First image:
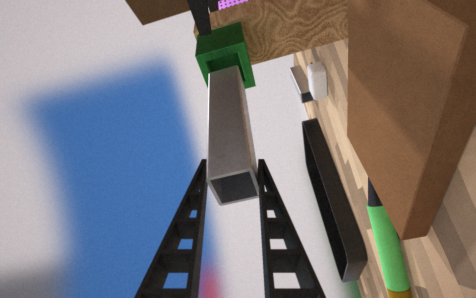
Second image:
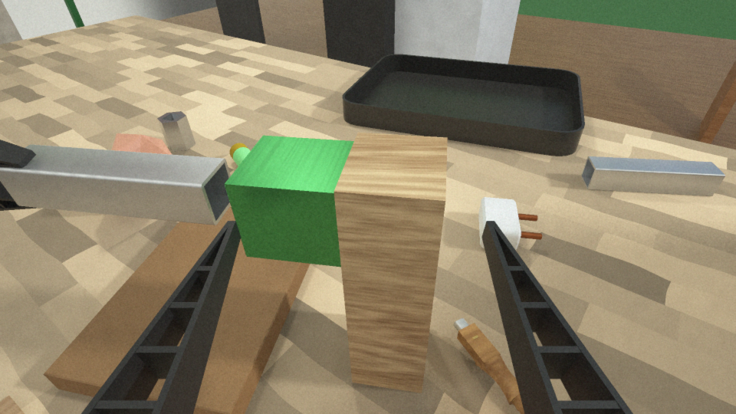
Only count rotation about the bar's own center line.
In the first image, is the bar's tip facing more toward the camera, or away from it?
away
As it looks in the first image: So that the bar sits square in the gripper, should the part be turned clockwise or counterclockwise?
clockwise
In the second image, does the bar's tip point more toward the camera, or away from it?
toward
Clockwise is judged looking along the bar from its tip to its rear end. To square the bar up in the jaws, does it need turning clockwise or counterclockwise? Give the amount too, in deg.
15.1 degrees counterclockwise
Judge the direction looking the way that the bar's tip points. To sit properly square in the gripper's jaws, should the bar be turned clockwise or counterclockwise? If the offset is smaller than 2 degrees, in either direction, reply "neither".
clockwise
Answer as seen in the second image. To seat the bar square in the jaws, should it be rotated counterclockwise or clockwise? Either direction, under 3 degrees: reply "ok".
counterclockwise
